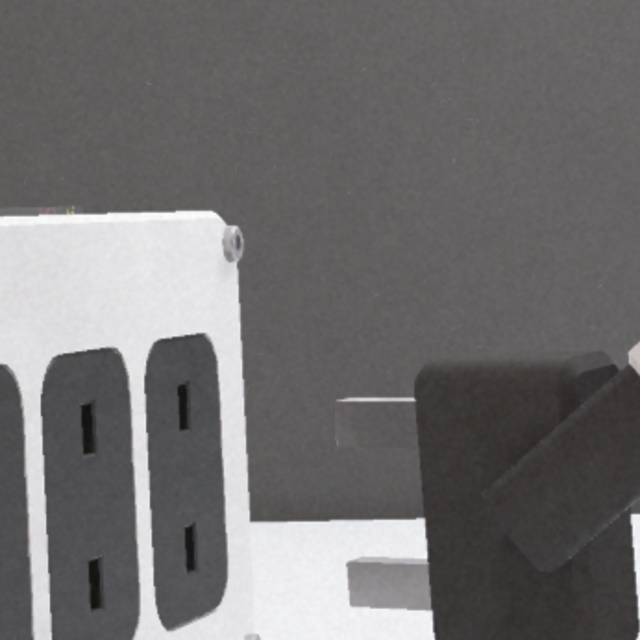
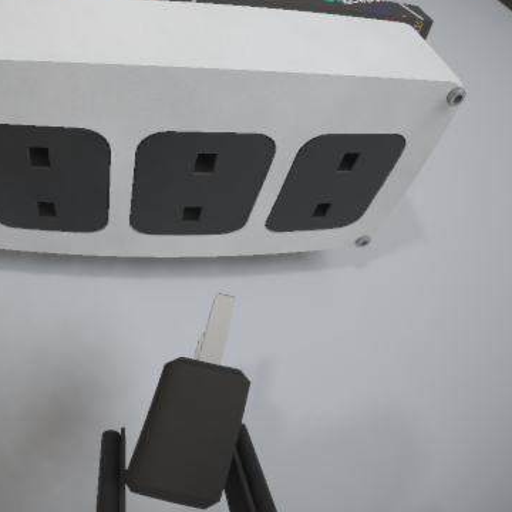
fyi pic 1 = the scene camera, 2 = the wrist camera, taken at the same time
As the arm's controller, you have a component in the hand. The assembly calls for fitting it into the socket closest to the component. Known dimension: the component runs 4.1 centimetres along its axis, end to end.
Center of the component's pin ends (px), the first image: x=347, y=501
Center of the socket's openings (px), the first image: x=92, y=507
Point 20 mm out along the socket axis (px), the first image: x=226, y=504
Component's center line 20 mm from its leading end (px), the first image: x=470, y=504
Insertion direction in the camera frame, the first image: [-0.95, 0.06, 0.30]
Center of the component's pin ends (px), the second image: x=215, y=321
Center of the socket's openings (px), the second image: x=198, y=191
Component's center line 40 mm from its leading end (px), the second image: x=162, y=495
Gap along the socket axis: 0.0375 m
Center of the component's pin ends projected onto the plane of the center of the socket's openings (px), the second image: x=198, y=191
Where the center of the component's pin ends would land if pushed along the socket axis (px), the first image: x=92, y=506
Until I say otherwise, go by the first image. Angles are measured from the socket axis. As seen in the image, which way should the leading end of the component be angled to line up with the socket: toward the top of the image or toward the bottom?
bottom
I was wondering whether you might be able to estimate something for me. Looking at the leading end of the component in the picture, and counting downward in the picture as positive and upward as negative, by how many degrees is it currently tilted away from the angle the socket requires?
-2°
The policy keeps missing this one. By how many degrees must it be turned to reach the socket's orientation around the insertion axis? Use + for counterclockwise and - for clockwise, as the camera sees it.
-3°
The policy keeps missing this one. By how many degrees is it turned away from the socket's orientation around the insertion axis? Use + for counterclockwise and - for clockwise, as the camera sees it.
3°
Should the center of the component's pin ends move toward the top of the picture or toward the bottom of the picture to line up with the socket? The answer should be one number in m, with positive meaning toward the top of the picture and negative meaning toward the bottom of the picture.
0.0000
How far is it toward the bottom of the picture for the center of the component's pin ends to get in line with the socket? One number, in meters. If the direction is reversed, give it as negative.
0.0000
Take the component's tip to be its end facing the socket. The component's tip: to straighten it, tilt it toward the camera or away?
Toward, by 19°.
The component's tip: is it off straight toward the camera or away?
Away, by 19°.
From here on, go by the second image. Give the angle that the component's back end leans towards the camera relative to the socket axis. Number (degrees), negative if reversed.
5
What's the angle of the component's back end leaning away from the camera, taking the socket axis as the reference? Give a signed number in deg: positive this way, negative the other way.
-5
